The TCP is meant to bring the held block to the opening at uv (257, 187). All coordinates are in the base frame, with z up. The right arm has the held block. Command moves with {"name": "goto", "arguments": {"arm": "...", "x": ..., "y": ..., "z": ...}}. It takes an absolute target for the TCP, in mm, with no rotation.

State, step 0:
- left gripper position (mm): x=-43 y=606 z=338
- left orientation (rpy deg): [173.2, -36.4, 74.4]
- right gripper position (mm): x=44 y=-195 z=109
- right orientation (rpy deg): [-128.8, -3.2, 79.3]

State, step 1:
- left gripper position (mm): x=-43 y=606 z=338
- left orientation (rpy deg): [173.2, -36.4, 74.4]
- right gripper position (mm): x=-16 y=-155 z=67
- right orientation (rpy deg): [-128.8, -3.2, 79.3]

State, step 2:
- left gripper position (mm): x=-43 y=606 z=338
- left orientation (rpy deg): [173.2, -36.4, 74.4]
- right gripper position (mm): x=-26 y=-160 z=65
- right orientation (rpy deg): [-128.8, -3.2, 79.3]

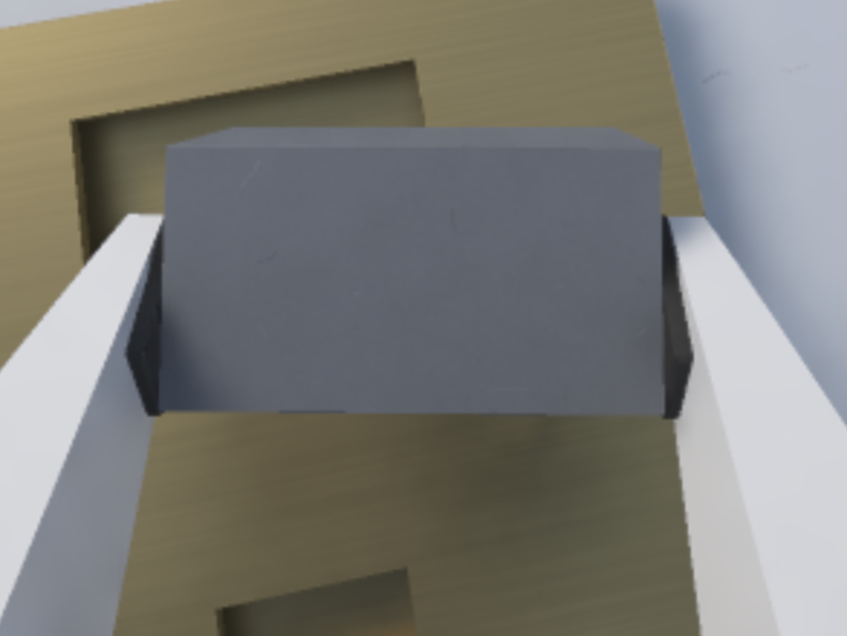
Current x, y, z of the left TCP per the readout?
x=-43 y=606 z=338

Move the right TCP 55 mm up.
{"name": "goto", "arguments": {"arm": "right", "x": -26, "y": -160, "z": 120}}
